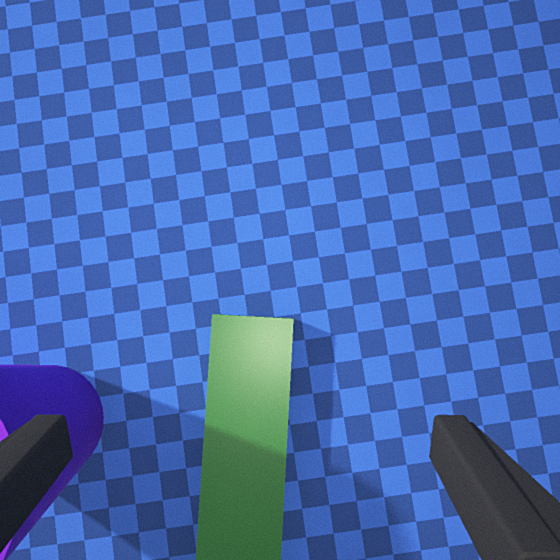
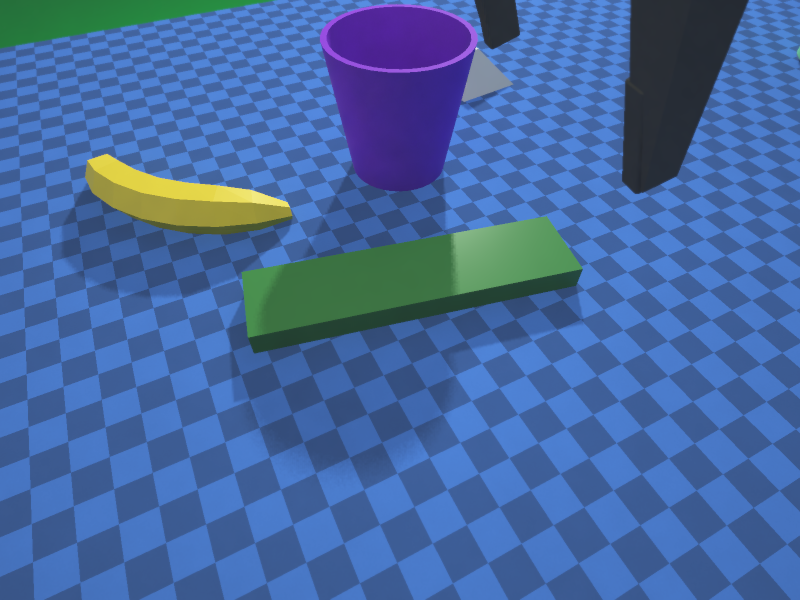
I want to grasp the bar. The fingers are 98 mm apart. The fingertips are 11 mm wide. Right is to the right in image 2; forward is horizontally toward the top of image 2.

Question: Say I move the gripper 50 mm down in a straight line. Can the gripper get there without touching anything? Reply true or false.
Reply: true
